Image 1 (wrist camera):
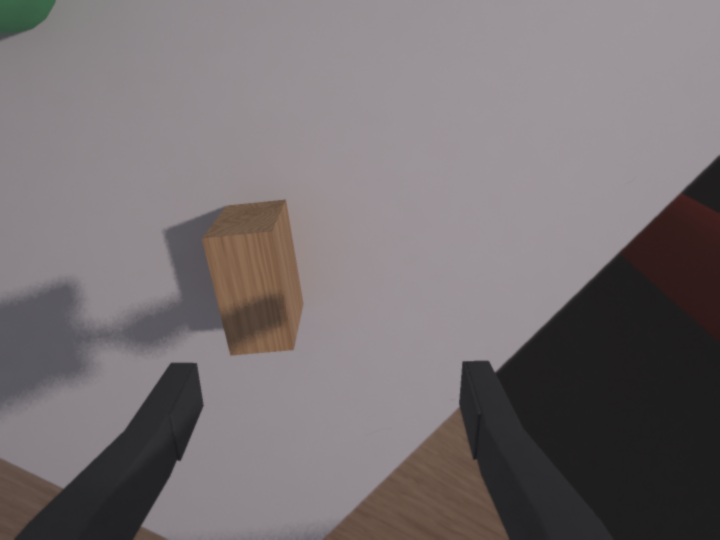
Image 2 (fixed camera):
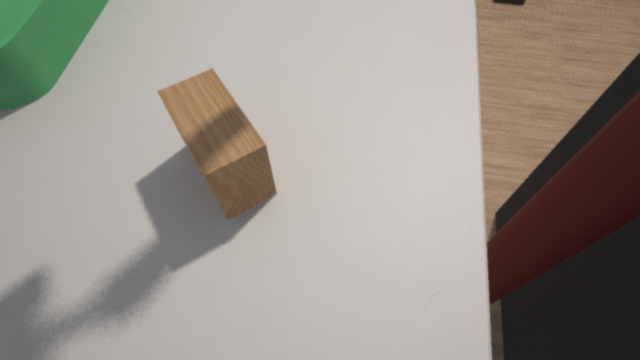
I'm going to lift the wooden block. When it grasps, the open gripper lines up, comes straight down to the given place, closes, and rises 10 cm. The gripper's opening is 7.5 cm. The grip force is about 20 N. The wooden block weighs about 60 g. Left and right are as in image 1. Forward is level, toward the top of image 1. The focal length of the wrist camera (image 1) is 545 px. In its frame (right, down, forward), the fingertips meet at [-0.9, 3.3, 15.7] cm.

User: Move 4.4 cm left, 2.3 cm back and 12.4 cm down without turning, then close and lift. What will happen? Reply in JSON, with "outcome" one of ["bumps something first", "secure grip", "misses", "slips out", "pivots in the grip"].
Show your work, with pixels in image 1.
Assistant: Open fingertips: [185, 274] and [331, 273]
Their height above the table: 2.7 cm
Way in: clear.
The fingers overlap it by 2.2 cm from their tips.
Width at the pads: 3.3 cm
Once gripped, the pads press on it about 5° from head-on.
Weight: about 60 g
Center of mass: [259, 275], 0.2 cm horizontally from the middle of where it's gripped
The pads can hold that.
Answer: {"outcome": "secure grip"}

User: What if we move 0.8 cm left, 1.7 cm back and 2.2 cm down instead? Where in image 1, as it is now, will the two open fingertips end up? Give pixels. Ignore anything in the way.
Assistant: [201, 385] and [422, 384]

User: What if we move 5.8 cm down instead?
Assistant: [241, 294] and [435, 292]

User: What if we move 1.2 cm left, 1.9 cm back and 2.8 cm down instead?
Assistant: [193, 381] and [407, 380]

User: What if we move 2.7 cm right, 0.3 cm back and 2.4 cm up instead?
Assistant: [285, 450] and [584, 449]

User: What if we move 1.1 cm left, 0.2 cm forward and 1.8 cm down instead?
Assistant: [181, 345] and [417, 344]

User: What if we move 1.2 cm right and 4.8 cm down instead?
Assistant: [269, 305] and [472, 304]

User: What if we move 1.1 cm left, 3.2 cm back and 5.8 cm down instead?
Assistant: [222, 363] and [404, 362]
